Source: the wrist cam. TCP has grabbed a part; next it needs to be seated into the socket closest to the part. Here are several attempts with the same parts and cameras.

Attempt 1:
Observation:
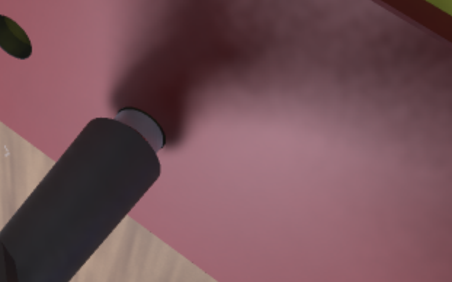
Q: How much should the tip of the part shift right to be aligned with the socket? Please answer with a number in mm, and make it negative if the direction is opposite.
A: 0.0
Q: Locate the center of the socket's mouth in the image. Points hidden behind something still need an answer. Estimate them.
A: (140, 128)

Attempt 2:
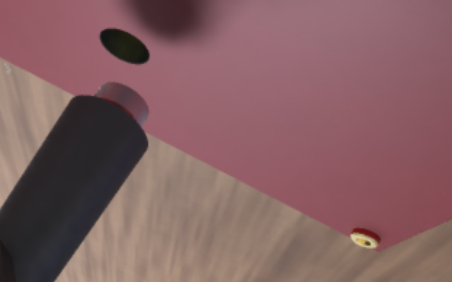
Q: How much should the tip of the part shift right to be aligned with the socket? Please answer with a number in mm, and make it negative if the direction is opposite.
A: -5.2
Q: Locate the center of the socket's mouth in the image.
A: (124, 46)

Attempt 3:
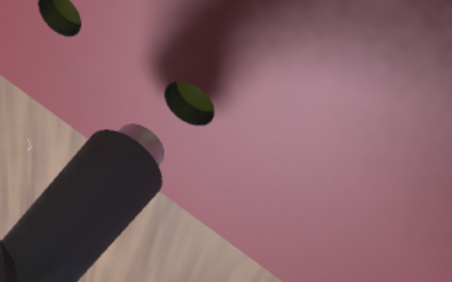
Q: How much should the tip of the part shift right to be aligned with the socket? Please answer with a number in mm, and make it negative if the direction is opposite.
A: +1.9
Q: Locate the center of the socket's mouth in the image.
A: (188, 103)

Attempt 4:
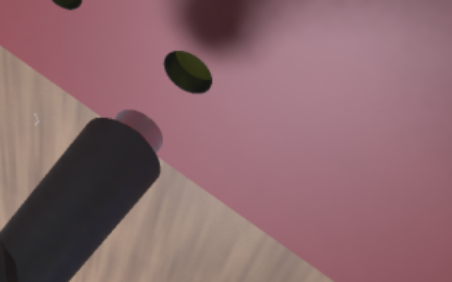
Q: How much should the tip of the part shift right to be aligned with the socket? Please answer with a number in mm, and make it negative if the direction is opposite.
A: 0.0
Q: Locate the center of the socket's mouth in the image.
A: (187, 72)

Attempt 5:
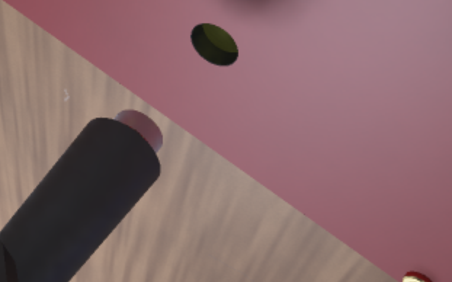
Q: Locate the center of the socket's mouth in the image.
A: (214, 45)

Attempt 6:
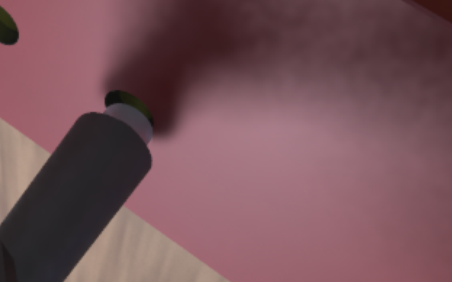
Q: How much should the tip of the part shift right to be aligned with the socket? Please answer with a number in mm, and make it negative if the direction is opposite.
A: -1.4
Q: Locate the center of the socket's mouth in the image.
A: (128, 112)
